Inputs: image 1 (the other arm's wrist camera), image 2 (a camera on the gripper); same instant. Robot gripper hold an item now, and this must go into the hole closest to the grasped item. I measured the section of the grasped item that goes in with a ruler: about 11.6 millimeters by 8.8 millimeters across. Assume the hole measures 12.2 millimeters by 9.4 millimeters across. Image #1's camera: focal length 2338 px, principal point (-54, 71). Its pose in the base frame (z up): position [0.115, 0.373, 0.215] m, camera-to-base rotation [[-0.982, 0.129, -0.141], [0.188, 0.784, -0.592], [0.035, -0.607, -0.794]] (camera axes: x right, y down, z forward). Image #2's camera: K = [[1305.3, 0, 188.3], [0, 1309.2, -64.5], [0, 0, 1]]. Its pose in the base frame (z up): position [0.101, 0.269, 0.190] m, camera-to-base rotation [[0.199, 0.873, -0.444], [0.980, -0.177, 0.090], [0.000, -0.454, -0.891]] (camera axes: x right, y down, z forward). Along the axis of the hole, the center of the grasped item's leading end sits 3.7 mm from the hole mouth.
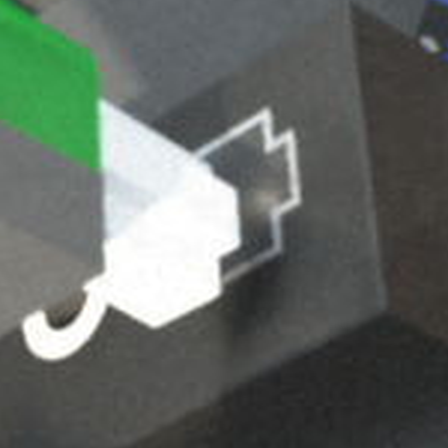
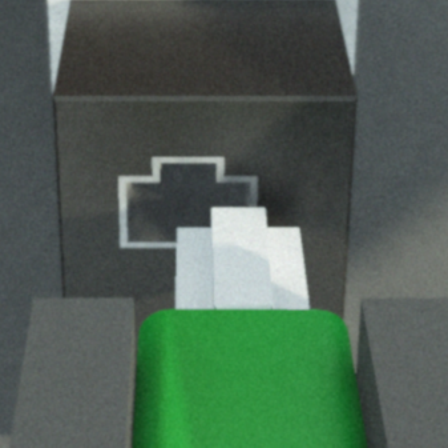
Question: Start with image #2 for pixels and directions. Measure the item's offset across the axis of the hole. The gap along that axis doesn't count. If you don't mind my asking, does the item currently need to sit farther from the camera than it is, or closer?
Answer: closer
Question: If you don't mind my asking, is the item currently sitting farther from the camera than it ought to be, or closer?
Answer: farther
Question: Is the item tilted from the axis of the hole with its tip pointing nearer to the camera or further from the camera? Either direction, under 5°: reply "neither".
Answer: neither
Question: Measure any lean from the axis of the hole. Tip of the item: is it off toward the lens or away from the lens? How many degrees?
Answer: Away from the lens, 3°
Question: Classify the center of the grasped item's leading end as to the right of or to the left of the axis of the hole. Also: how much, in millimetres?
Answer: right, 4.7 mm
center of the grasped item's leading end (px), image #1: (185, 247)
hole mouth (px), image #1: (236, 201)
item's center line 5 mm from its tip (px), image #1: (141, 221)
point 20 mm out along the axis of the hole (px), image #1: (49, 100)
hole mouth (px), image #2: (188, 212)
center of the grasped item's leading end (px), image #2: (237, 255)
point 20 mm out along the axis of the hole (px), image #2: (188, 355)
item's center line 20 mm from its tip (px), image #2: (245, 400)
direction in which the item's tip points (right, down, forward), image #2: [0.00, -0.37, 0.93]
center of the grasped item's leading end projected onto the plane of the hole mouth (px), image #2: (236, 231)
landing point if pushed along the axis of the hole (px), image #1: (218, 264)
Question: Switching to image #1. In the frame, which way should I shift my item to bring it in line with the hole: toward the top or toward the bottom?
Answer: top
